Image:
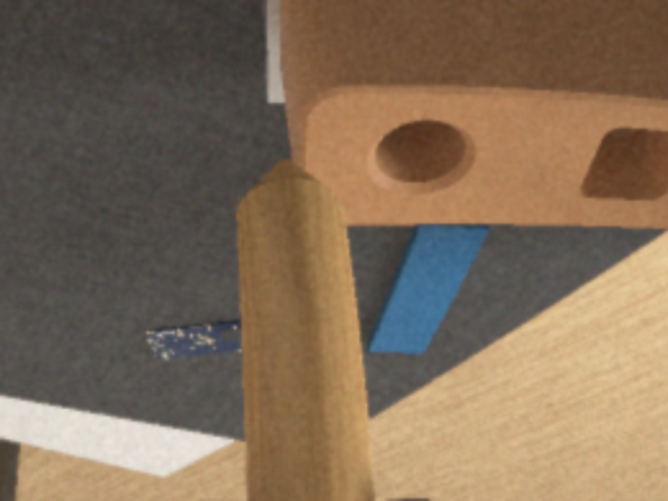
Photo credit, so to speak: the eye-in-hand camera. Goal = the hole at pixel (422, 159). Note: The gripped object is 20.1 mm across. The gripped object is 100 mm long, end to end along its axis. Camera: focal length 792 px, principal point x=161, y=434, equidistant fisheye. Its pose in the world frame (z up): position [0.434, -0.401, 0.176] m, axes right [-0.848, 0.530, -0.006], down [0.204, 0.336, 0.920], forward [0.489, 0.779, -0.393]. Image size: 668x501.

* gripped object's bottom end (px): x=285, y=166
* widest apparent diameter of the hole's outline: 92 px
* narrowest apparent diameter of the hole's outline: 61 px
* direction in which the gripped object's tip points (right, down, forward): [0.02, -0.92, 0.39]
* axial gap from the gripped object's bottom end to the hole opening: 9.4 mm
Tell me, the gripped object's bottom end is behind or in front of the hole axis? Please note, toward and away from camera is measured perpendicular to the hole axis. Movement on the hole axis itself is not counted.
in front
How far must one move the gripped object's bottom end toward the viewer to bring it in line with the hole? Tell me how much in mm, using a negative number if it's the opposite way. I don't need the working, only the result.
-14.9
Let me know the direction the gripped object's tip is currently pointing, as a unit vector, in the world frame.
[-0.01, 0.00, -1.00]
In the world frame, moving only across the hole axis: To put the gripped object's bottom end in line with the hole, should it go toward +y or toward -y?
+y
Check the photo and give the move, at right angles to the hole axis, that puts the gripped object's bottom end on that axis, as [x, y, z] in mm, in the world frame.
[-23.9, 21.1, 0.0]
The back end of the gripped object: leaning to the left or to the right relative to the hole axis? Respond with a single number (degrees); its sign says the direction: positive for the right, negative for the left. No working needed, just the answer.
-1
